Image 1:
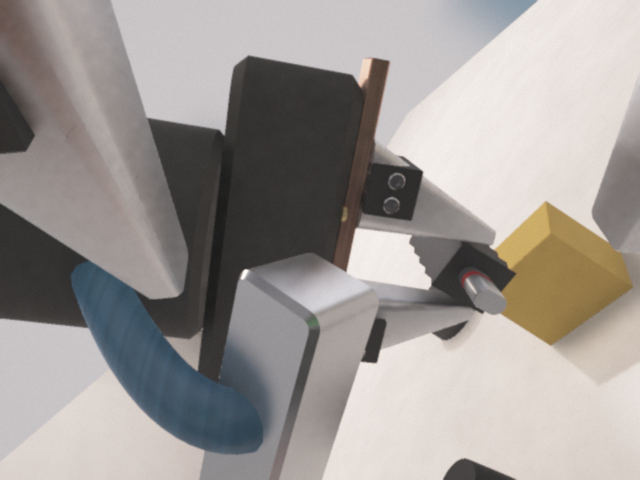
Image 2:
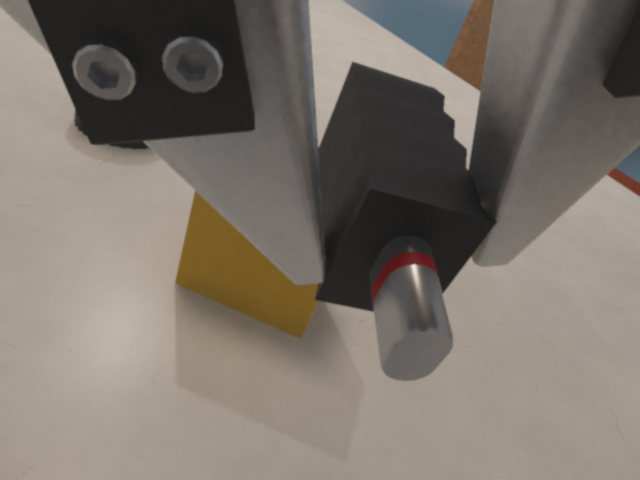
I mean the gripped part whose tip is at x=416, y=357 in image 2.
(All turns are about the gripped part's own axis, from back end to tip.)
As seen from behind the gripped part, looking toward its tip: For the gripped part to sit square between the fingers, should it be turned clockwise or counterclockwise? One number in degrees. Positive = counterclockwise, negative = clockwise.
-22

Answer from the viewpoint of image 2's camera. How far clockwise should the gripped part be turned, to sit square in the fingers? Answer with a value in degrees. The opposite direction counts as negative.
-22
